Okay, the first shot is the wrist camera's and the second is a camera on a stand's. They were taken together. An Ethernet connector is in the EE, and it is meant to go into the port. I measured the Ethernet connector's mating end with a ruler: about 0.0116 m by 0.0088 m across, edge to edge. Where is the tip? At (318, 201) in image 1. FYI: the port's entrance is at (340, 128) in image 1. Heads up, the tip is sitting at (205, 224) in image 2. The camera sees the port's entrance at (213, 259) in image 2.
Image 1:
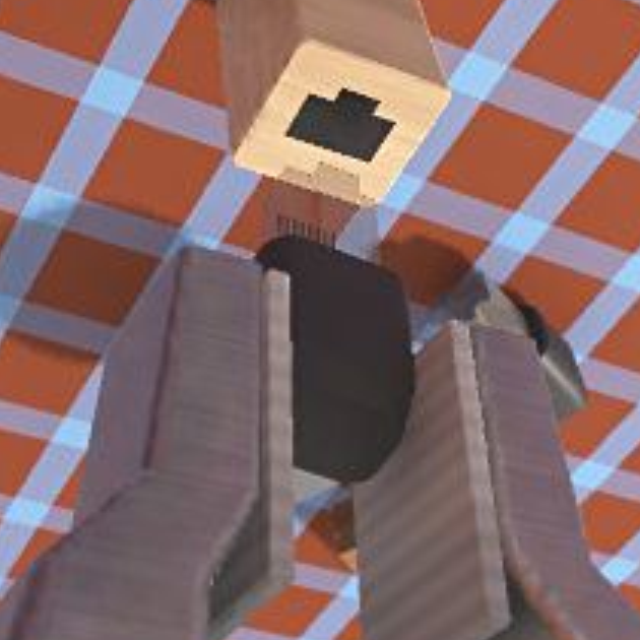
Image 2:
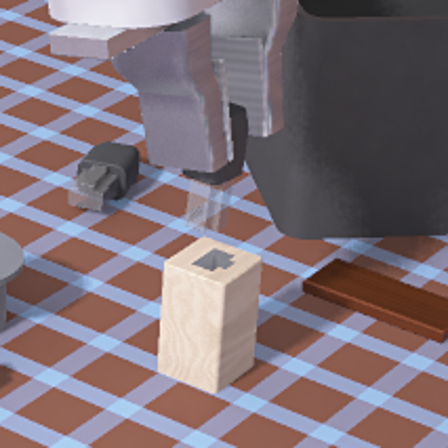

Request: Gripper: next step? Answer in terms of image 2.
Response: Swing the Ethernet connector's rear end 3.6° left and 5.9° towards the camera, pivoting on its tip. Move the Ethernet connector 3.1 mm right and 3.9 mm towards the camera. Then push it straight in.
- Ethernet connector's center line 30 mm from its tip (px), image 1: (322, 400)
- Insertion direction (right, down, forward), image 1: [-0.08, -0.54, 0.84]
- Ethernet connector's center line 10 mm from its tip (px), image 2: (209, 190)
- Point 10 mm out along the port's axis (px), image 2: (215, 228)
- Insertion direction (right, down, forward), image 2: [-0.06, 0.88, 0.47]
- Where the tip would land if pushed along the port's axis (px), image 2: (203, 252)
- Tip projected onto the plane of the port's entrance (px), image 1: (310, 151)
